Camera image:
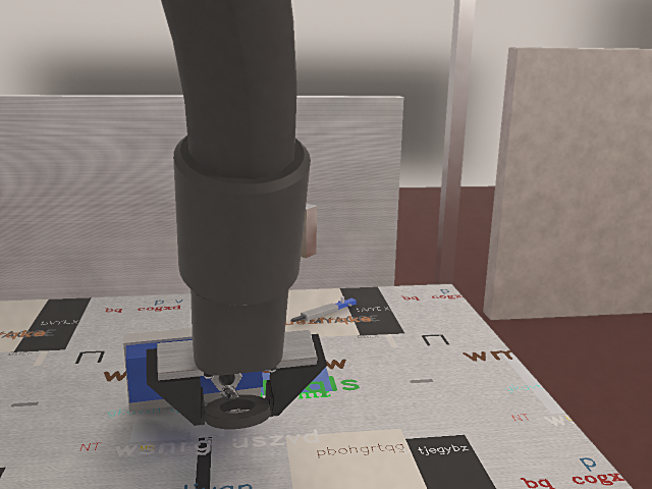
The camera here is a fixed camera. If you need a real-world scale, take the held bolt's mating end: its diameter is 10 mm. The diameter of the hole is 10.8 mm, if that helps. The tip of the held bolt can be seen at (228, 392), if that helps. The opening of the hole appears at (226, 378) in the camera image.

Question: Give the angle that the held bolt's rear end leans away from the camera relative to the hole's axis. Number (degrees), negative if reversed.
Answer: -10
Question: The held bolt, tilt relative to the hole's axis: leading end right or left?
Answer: left
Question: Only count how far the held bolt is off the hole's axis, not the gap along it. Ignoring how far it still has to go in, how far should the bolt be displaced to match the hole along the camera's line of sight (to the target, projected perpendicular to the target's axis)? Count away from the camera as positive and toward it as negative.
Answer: -4.0 mm
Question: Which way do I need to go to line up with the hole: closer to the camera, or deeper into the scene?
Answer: Closer to the camera.
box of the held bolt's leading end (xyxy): [220, 384, 235, 399]
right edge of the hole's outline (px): (235, 376)
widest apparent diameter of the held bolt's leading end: 16 px
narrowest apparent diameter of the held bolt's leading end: 14 px
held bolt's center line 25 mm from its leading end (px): (234, 406)
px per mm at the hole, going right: 1.6
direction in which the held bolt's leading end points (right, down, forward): [-0.30, -0.12, 0.95]
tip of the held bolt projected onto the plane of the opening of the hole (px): (226, 384)
